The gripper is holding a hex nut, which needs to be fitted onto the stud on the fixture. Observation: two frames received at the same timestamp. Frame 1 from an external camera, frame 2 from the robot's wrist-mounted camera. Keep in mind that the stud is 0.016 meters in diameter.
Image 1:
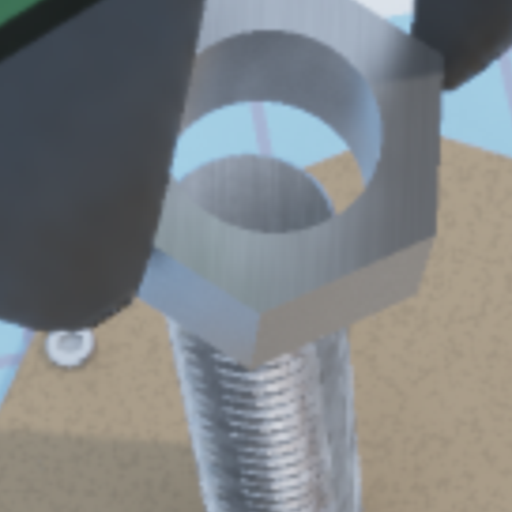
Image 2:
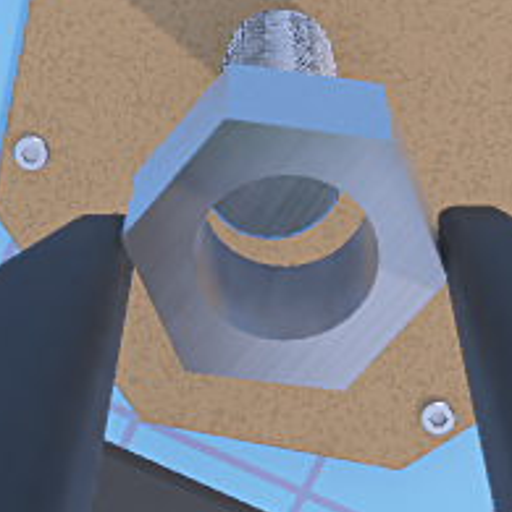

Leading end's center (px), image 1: x=262, y=197
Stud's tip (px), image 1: x=244, y=230
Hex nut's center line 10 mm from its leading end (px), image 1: x=269, y=148
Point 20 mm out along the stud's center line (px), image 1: x=226, y=101
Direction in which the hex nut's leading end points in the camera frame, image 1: [-0.11, 0.34, 0.93]
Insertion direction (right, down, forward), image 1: [0.01, 0.47, 0.88]
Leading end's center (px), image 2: x=285, y=191
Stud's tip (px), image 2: x=271, y=169
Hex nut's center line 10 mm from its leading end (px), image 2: x=286, y=240
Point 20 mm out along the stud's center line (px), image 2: x=266, y=228
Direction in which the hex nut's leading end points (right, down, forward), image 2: [-0.05, -0.30, 0.95]
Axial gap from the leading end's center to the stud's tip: 5.2 mm
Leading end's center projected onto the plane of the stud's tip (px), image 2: x=285, y=177
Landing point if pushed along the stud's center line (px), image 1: x=265, y=228
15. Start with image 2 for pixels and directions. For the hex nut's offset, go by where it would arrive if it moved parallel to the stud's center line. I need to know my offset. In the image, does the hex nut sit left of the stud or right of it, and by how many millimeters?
Right of it, 1.6 mm
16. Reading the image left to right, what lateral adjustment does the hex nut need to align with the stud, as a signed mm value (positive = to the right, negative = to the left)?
-1.6 mm
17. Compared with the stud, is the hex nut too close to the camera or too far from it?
Too far
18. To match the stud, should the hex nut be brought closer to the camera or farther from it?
Closer
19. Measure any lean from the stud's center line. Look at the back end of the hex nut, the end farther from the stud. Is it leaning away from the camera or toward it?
Away
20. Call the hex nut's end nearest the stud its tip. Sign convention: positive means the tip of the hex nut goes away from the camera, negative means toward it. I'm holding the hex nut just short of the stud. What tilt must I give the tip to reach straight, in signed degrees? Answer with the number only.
10
